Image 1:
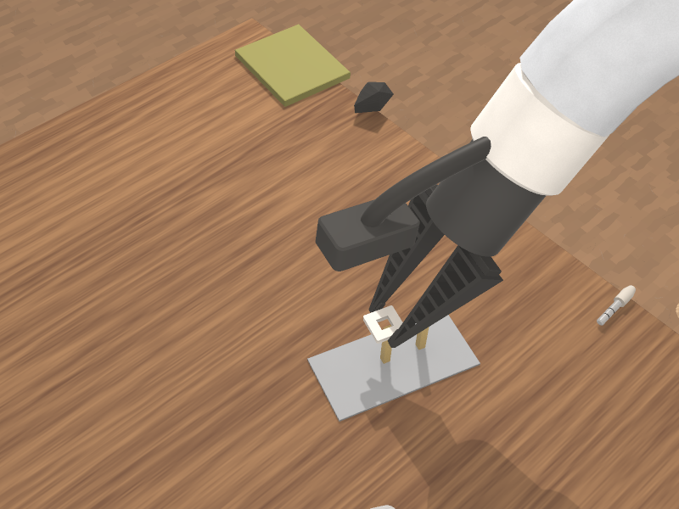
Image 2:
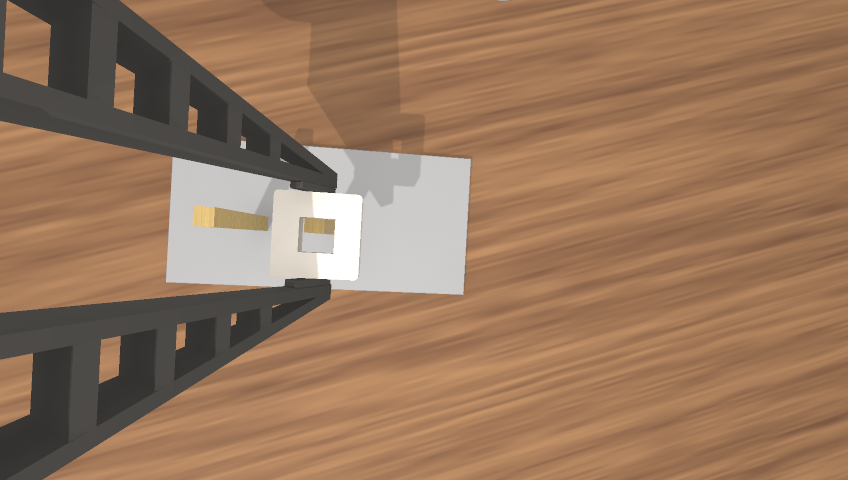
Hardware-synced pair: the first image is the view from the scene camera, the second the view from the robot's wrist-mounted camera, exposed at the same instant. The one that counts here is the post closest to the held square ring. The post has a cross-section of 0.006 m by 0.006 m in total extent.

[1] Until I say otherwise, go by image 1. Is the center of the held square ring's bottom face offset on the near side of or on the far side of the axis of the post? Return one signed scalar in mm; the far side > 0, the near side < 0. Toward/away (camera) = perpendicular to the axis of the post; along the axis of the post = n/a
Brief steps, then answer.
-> Image 1: leading end at (384, 326), post at (388, 329)
Image 2: leading end at (319, 235), post at (314, 223)
Let g be the gap along the axis, d the offset away from image 1's camera, and s the offset to the right in image 1
s ≈ -3.5 mm
In image 1 it looks 1.8 mm out along the axis: 0.57 g + 0.82 d = 1.8
In image 2 it looks 3.4 mm across the axis (down is positive): 0.92 d - 0.4 s = 3.4
Solving: g = 0.0 mm, d = 2.2 mm
=> 2.2
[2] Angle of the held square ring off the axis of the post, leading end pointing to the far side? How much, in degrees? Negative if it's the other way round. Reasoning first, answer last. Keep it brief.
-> If it were straight, the held square ring would be seen about 35° from end-on
It's seen about 35° from end-on
Its tail end leans 35 - 35 = 0°
=> 0
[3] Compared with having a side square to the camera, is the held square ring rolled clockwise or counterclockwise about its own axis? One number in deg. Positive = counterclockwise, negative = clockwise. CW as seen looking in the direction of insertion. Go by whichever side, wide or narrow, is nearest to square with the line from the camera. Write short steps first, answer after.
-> Across its leading end, its midline runs from (369, 331) to (399, 320)
Square to the camera, that would run from (368, 324) to (400, 328)
So it's rolled about 32° counterclockwise
=> 32
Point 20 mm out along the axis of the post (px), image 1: (390, 314)
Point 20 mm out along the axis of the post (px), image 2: (295, 219)
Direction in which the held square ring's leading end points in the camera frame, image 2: [-0.09, -0.01, 1.00]
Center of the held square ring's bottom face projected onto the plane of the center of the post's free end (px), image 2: (319, 235)
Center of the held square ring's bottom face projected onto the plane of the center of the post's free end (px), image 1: (384, 326)
